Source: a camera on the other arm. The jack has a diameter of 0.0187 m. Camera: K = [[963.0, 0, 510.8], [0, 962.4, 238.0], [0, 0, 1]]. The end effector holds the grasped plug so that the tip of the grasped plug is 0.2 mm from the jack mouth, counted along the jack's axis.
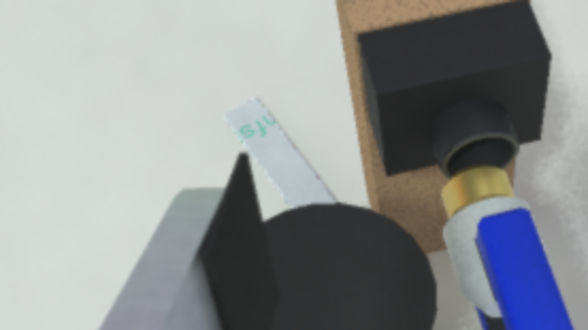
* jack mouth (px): [480, 158]
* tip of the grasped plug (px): [471, 178]
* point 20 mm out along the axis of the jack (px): [503, 222]

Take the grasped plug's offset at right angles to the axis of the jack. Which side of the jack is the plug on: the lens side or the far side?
the far side
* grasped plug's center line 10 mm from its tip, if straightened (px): [482, 209]

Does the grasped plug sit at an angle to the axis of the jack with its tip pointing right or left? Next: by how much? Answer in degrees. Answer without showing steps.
0 degrees
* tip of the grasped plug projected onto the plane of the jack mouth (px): [471, 177]
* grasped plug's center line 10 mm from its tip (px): [482, 209]
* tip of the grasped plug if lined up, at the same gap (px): [480, 158]
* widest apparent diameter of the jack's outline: 71 px
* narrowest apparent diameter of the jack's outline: 36 px
